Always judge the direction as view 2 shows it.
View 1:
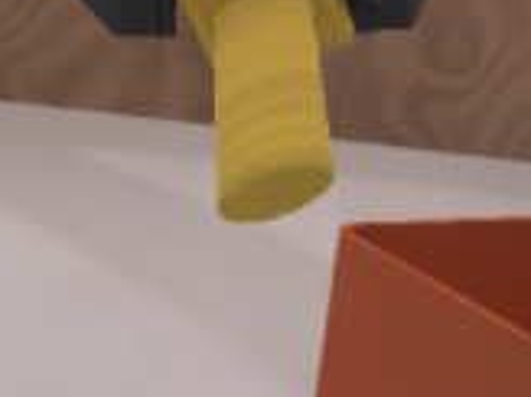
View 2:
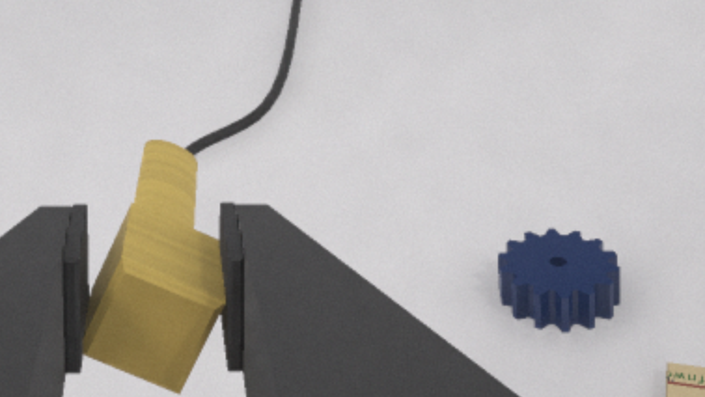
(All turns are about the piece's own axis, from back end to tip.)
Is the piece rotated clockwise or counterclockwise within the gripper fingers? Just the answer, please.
Clockwise
